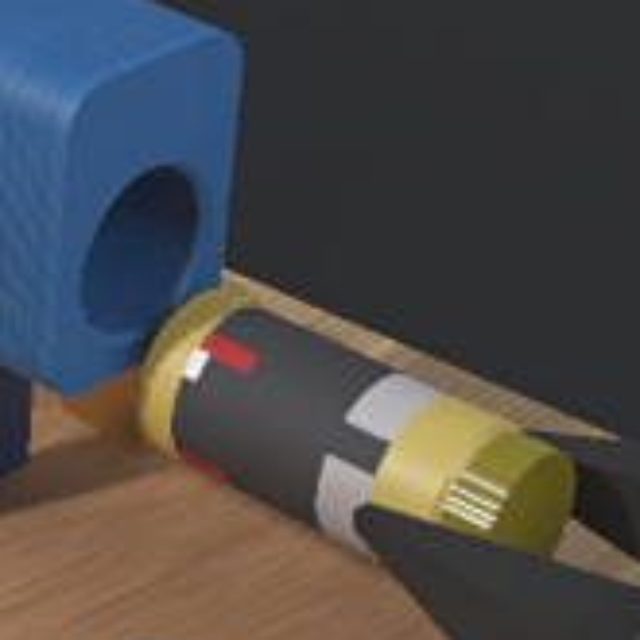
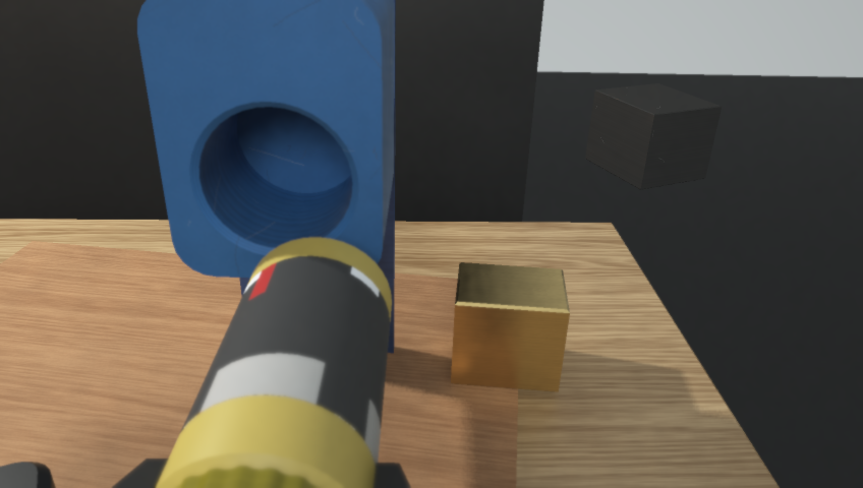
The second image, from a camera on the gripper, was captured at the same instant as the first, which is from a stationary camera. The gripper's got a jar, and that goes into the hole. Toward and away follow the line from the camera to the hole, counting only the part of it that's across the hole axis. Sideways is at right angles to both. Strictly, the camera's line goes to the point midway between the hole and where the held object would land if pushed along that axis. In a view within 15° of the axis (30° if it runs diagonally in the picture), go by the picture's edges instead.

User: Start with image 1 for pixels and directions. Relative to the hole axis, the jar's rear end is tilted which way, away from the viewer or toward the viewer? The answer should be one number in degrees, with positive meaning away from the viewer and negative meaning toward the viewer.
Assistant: 0

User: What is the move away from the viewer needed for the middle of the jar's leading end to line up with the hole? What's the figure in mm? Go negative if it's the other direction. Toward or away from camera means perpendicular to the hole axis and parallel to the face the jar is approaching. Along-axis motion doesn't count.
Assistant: -30

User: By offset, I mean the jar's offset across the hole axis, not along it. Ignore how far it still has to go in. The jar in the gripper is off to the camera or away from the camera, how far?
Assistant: Away from the camera, 30 mm.

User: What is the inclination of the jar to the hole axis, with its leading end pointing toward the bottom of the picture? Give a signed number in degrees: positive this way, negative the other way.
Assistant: 0

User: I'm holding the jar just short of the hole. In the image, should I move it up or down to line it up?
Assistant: up

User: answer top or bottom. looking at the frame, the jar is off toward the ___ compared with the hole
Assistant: bottom

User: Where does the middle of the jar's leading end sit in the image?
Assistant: (185, 366)

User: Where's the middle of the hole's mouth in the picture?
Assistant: (146, 254)

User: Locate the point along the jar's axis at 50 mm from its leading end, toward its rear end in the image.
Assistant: (350, 446)

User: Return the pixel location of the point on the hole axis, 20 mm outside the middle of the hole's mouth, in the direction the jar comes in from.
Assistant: (212, 285)

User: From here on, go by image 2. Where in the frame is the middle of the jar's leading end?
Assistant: (321, 297)

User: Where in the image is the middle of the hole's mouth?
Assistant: (274, 184)

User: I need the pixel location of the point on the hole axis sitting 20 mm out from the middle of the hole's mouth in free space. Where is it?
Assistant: (258, 214)

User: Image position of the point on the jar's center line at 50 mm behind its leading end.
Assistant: (291, 411)

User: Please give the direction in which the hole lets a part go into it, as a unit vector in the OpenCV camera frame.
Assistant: [0.01, -0.46, 0.89]

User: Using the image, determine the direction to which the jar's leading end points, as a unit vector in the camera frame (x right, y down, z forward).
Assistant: [0.00, -0.46, 0.89]

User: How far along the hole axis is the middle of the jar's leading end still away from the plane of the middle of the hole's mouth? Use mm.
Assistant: 5 mm

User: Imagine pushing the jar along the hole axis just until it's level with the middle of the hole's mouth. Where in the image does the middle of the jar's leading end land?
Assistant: (323, 288)

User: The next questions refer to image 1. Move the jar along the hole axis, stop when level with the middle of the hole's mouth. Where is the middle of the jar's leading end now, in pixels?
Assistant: (169, 358)
